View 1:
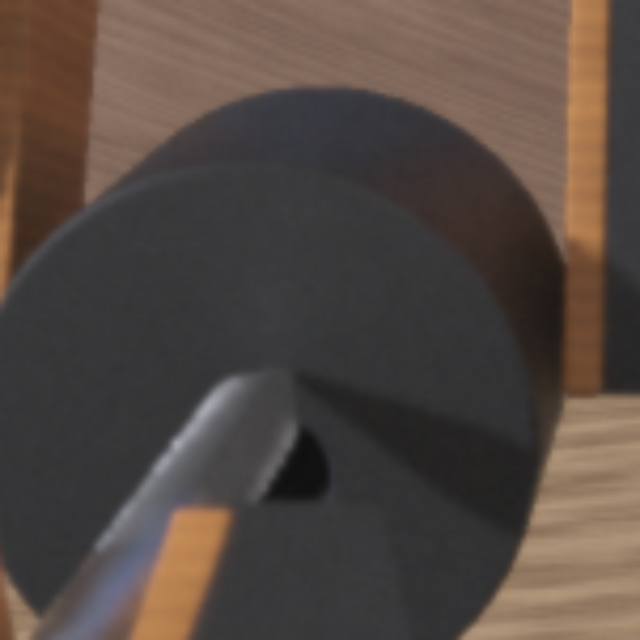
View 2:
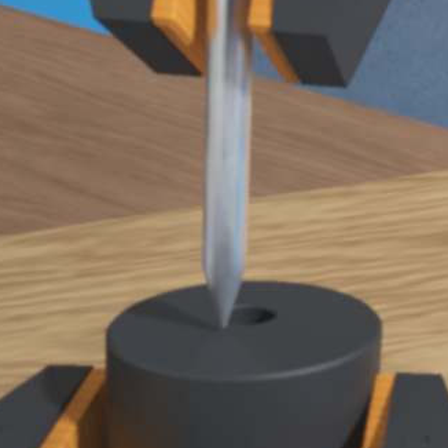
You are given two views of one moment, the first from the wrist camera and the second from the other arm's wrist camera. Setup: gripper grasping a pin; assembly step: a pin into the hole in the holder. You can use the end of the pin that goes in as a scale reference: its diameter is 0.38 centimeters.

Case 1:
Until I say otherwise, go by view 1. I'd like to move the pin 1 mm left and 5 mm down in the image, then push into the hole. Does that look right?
Yes. It's already straight, so go ahead.
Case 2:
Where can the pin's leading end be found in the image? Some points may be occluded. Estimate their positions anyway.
[282, 374]
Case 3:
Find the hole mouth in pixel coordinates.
[269, 478]
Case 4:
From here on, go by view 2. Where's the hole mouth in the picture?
[247, 314]
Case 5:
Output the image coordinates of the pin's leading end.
[222, 326]
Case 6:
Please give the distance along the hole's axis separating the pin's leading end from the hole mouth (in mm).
1
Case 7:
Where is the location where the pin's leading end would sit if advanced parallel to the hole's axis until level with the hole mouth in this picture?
[222, 332]
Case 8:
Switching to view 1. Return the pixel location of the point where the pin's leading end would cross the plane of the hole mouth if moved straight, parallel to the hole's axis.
[285, 370]
